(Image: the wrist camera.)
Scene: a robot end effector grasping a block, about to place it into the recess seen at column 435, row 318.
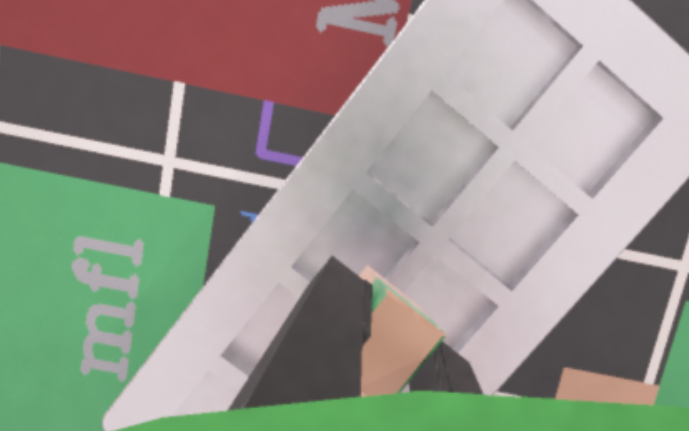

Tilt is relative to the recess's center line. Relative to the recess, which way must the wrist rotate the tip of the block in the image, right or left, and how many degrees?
Right, 6.5 degrees
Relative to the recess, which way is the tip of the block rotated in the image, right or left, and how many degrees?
Left, 6.5 degrees
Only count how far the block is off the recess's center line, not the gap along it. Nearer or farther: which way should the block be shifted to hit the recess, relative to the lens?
Farther
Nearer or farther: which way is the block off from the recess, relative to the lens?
Nearer
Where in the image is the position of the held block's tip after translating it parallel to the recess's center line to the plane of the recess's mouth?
[368, 279]
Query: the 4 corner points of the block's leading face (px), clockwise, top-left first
[367, 269], [411, 304], [365, 361], [321, 328]
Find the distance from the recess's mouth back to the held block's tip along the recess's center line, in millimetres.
27.8 mm
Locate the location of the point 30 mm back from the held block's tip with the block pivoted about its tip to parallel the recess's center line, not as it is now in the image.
[363, 372]
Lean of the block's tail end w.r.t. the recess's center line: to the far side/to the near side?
Near side
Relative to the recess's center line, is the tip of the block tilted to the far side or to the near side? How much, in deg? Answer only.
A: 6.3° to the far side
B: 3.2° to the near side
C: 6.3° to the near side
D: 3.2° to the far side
A
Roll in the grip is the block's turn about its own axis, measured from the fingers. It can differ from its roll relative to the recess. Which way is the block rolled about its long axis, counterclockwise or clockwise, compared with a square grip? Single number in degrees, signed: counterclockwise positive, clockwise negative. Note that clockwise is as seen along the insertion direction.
0.0
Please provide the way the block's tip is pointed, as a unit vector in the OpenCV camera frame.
[-0.11, -0.16, 0.98]
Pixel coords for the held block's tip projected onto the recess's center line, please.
[444, 360]
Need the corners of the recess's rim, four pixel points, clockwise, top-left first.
[435, 255], [499, 306], [435, 378], [372, 329]
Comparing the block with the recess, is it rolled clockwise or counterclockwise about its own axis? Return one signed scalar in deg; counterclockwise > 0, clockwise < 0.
0.0
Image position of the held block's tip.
[366, 316]
